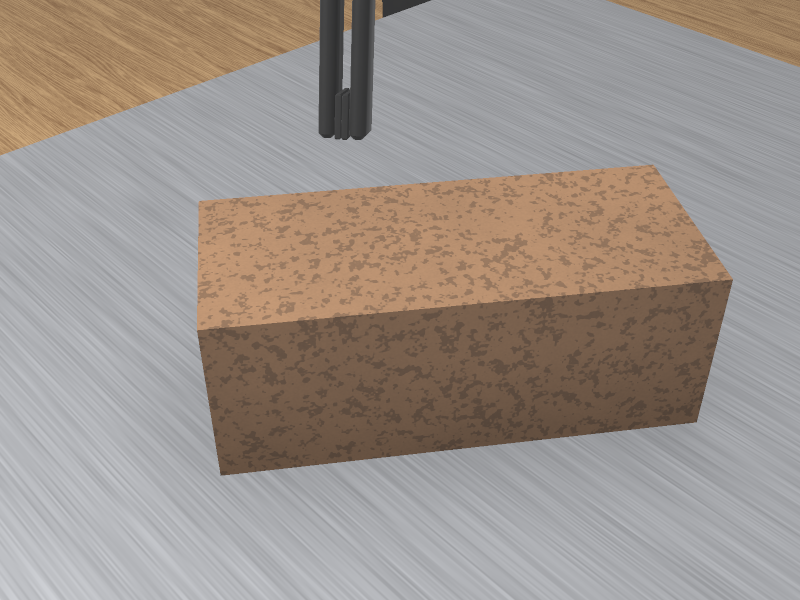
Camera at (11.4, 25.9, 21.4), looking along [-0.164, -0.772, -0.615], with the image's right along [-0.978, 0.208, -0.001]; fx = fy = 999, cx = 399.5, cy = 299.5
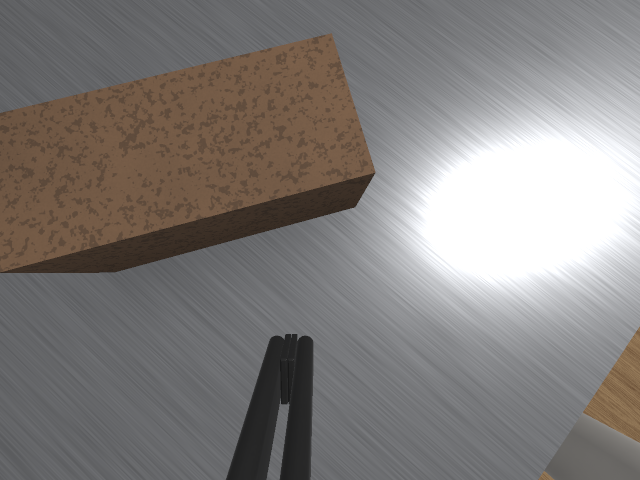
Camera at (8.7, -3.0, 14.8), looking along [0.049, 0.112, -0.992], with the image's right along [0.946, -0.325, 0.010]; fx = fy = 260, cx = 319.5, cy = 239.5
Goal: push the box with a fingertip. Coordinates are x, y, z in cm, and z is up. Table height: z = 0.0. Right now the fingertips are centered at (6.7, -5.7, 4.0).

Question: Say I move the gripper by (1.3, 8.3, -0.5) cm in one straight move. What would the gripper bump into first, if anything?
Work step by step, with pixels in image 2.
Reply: Path of the gripper's tip: (291, 353) to (262, 160)
Height above the table: 4.0 cm to 3.5 cm
After 5.0 cm, a finger hits the box at (257, 212).
Answer: The box

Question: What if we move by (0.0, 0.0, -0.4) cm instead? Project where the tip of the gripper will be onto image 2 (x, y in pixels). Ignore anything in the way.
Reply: (292, 350)

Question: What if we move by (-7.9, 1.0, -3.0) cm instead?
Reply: (141, 369)

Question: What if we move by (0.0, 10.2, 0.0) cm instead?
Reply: (219, 125)

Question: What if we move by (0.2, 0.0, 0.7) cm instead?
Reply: (296, 357)

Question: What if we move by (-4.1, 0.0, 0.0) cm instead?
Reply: (192, 389)

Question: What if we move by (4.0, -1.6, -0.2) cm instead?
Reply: (397, 357)
